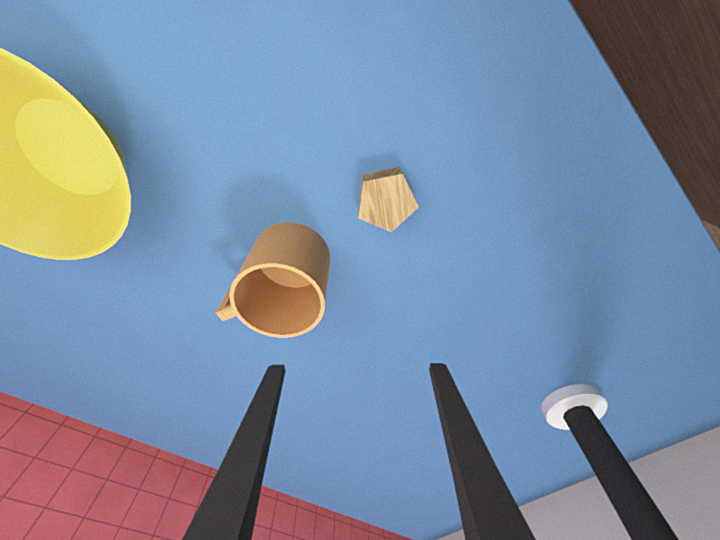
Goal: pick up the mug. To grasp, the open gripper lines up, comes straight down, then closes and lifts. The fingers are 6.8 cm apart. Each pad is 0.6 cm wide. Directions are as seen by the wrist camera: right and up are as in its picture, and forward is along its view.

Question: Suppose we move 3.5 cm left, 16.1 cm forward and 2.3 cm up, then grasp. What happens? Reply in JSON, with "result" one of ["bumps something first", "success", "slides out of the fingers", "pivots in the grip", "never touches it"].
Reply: {"result": "success"}

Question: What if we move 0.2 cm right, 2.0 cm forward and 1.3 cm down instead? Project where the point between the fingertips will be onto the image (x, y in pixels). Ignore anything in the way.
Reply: (360, 379)

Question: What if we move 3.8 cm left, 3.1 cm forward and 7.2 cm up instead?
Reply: (290, 223)
